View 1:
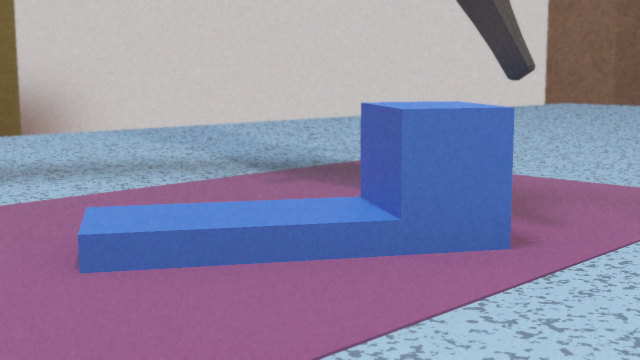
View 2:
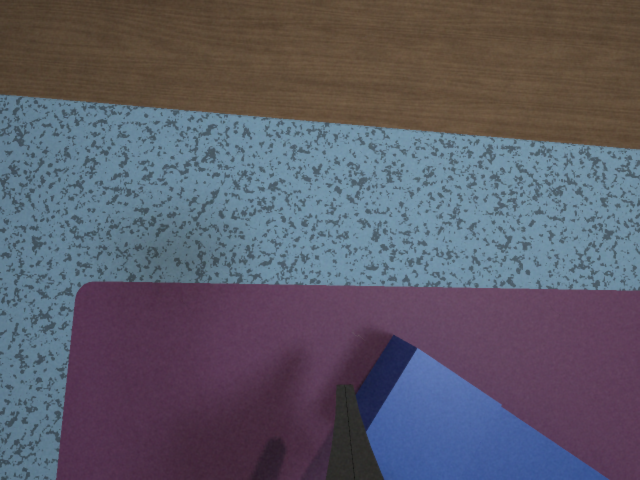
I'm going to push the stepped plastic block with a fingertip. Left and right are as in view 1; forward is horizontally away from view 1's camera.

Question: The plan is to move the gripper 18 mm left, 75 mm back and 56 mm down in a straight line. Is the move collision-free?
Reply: No
